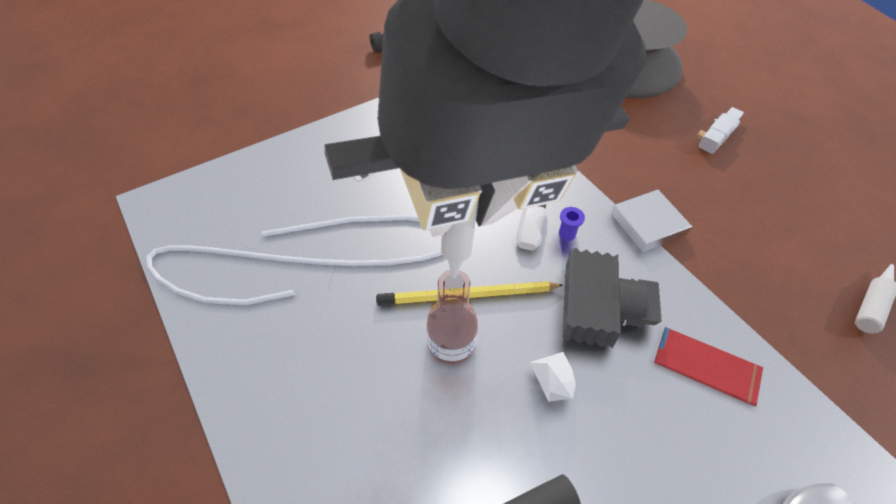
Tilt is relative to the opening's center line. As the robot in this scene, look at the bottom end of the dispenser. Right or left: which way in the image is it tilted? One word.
left

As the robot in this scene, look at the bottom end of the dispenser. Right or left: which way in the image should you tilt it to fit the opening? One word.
right

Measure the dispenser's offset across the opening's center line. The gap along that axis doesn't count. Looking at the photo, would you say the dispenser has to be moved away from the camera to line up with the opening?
Yes
